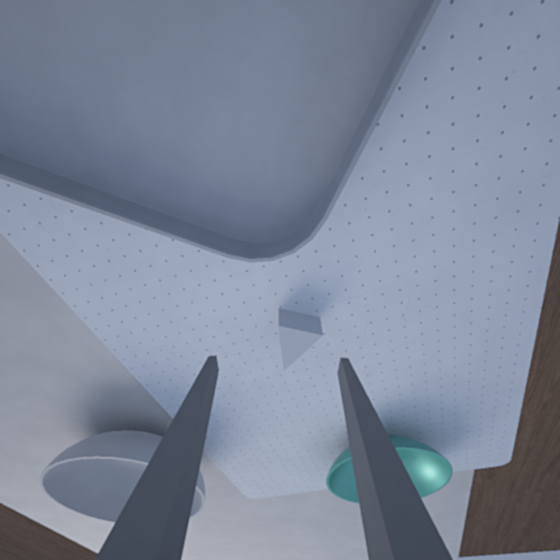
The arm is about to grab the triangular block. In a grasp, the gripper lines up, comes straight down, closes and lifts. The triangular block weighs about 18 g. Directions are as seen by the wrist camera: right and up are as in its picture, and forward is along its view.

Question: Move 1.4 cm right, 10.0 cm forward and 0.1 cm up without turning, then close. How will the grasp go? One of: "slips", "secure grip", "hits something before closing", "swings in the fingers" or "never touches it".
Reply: secure grip
